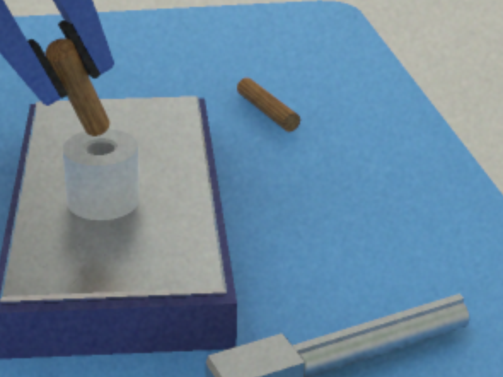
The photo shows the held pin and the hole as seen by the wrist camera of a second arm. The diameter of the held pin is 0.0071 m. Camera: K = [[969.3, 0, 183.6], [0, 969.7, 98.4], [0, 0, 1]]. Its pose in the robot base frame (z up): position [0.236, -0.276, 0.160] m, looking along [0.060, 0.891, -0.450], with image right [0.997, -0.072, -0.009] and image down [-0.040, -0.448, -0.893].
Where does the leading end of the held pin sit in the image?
(97, 125)
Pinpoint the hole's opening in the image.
(100, 146)
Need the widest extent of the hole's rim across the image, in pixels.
28
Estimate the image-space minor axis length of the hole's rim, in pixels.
14
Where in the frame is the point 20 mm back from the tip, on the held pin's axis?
(74, 79)
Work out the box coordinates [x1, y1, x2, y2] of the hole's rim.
[86, 139, 114, 153]
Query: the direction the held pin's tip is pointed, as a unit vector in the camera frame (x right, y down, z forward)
[0.21, 0.58, 0.78]
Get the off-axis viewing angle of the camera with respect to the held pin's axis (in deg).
39
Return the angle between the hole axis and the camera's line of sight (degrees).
61
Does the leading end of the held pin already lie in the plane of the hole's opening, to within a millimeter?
no
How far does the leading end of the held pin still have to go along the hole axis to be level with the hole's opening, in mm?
5.7 mm
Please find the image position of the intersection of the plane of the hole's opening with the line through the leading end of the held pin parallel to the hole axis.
(98, 143)
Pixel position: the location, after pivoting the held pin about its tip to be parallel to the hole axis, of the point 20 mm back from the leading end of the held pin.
(93, 56)
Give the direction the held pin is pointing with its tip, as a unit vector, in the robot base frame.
[0.23, 0.42, -0.88]
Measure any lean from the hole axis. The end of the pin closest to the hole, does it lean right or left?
It leans right.
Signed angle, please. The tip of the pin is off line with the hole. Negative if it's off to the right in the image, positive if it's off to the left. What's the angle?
-14°
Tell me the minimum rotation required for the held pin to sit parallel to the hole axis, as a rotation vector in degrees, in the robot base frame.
[-25, 14, 0]
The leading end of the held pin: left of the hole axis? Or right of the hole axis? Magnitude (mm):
0.6 mm left
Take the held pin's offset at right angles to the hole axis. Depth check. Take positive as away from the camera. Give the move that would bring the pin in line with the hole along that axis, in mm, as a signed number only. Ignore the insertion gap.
-1.5
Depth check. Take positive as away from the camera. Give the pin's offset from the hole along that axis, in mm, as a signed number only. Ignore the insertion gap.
+1.5
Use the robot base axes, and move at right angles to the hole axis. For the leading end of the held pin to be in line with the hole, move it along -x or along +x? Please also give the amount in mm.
0.6 mm +x
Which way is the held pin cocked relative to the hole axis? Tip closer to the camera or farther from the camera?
farther
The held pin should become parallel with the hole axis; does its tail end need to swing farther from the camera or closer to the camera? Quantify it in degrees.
25° farther
